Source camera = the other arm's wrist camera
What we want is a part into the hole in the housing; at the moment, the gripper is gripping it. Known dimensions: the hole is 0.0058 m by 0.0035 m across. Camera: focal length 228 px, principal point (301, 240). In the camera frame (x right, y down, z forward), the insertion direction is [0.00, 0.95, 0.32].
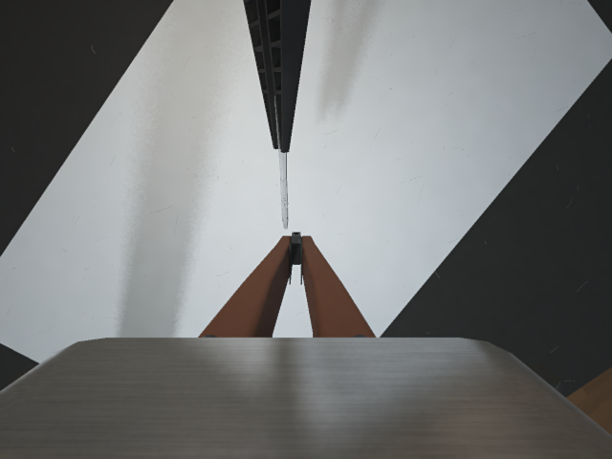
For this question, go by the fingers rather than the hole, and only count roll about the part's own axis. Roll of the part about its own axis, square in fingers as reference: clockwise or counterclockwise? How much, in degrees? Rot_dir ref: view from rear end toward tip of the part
Can't tell exactly from this view: somewhere between 50.0 deg clockwise and 15.0 deg counterclockwise. I'd look again from closer, or from another side.
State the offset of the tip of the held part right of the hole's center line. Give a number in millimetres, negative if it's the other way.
-8.0
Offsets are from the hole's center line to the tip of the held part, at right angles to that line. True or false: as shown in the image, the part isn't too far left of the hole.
False
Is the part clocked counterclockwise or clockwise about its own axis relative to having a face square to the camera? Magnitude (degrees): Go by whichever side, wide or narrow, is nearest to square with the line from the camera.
Can't tell exactly from this view: somewhere between 41.0 deg clockwise and 24.0 deg counterclockwise. A closer look or another angle would help.
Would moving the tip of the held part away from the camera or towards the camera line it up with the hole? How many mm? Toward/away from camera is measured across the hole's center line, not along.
Hard to tell from this view: somewhere between 3.0 mm towards and 8.0 mm away. I'd look again from closer, or from another side.
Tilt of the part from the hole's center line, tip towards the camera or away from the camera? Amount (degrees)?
Away, 15.6 deg
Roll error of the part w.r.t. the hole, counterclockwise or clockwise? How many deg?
Unclear from this view: probably between 2.0 deg counterclockwise and 67.0 deg counterclockwise. A closer look or another angle would help.
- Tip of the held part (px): (285, 227)
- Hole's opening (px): (296, 233)
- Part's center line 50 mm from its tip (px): (282, 156)
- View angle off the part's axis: 59.0 deg
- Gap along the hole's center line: 4.9 mm
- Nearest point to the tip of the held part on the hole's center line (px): (296, 227)
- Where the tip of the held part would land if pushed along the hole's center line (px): (285, 233)
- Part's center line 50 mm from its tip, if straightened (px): (283, 153)
